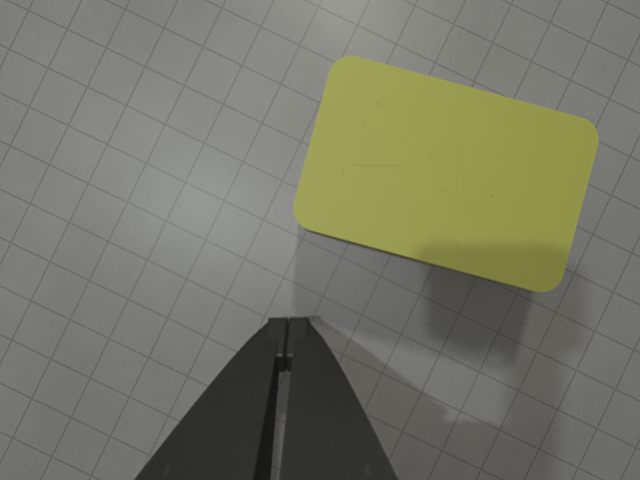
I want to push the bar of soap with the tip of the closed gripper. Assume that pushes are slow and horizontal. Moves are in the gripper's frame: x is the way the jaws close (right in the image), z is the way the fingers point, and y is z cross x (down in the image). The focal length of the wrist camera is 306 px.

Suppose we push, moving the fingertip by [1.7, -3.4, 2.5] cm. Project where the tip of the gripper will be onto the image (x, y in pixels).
[340, 198]

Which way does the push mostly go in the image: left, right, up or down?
up

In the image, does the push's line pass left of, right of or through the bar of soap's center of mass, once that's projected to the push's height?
Left of it

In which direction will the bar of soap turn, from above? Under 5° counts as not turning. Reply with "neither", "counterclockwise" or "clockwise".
clockwise
